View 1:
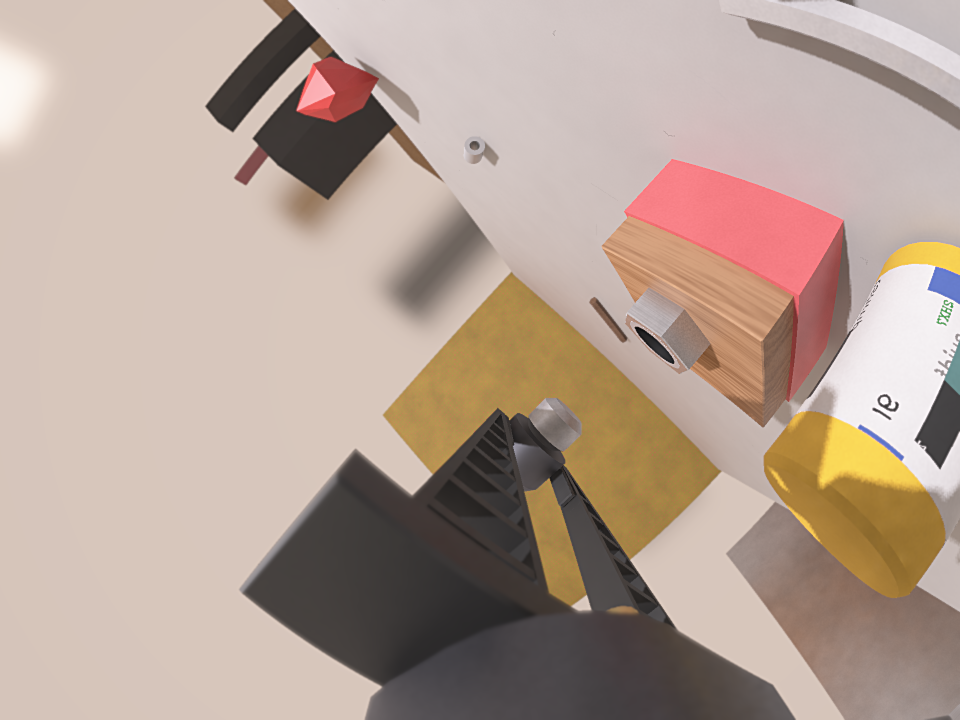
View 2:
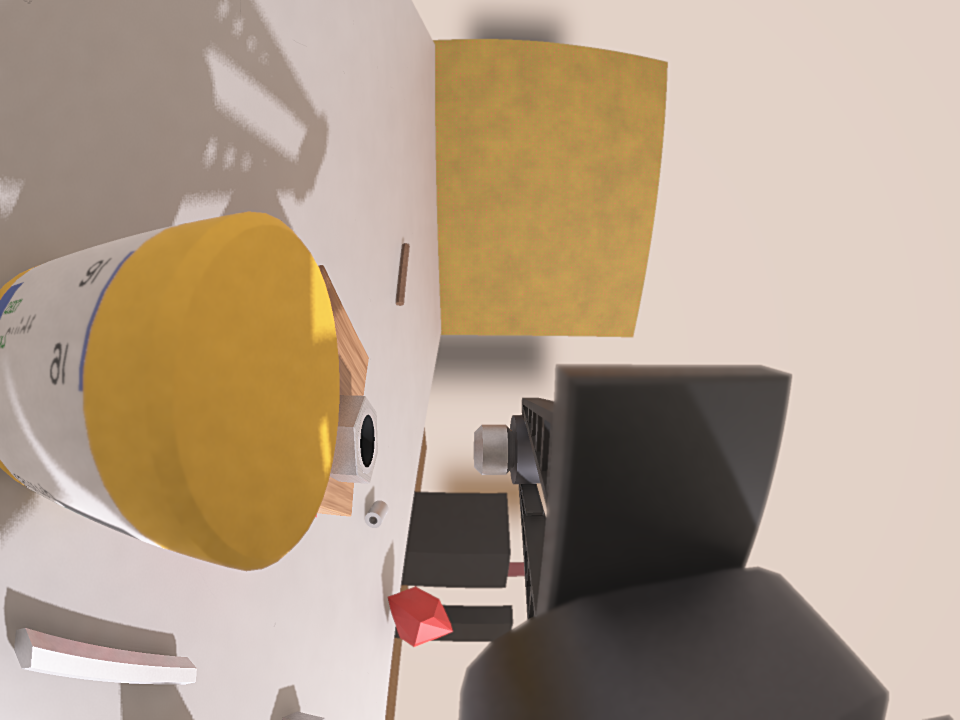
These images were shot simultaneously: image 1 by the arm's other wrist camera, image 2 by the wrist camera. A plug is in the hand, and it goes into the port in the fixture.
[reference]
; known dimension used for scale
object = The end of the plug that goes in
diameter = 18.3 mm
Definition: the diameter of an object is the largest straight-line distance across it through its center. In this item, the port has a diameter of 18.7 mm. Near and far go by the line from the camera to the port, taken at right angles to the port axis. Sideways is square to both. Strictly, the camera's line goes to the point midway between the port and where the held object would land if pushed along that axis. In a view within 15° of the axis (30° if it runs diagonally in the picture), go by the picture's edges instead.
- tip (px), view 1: [569, 410]
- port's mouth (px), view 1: [654, 345]
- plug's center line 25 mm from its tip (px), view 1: [519, 458]
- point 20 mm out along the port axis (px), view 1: [616, 387]
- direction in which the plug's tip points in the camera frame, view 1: [0.68, -0.72, -0.16]
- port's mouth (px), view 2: [367, 441]
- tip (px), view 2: [474, 449]
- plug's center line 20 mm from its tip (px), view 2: [529, 449]
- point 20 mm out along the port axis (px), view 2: [423, 443]
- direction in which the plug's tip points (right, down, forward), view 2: [-1.00, -0.01, -0.04]
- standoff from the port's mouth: 37 mm
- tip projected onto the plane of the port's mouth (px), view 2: [372, 447]
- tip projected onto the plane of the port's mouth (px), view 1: [639, 334]
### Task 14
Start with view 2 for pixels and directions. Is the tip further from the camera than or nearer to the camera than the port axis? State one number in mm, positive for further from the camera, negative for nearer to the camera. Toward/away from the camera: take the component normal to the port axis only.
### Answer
7
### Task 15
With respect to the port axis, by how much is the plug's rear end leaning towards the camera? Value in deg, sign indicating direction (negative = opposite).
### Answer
-2
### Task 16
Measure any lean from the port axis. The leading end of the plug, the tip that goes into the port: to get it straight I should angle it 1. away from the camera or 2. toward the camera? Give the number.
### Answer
1
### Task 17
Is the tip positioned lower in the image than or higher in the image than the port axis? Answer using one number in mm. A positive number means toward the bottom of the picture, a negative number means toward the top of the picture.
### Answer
2
